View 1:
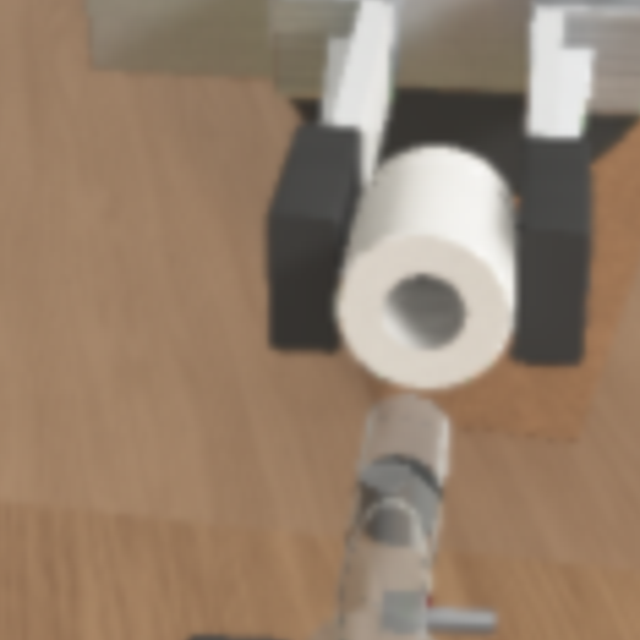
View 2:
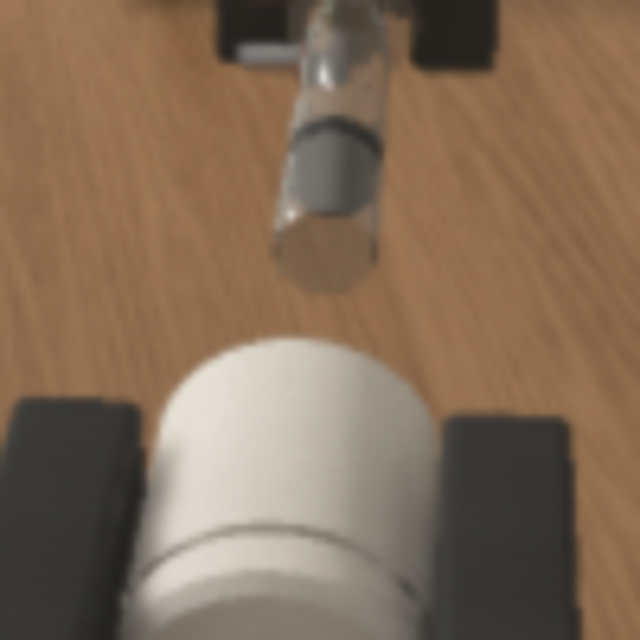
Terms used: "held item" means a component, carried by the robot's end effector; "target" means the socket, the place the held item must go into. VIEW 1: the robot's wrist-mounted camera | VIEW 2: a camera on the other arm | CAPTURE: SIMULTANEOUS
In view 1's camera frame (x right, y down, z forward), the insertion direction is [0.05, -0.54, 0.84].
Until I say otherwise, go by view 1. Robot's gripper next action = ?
It's lined up and straight, so push it straight in.
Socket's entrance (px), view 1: x=424, y=313
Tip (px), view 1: x=407, y=429
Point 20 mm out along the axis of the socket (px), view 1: x=410, y=405
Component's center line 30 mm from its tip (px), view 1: x=381, y=610
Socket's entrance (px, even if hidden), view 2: x=300, y=452
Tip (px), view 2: x=324, y=253
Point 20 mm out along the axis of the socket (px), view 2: x=320, y=287
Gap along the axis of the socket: 24.7 mm
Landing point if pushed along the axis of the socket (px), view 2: x=300, y=452
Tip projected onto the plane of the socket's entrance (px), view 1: x=424, y=313
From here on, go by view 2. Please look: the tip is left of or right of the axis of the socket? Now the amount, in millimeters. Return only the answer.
0.0 mm
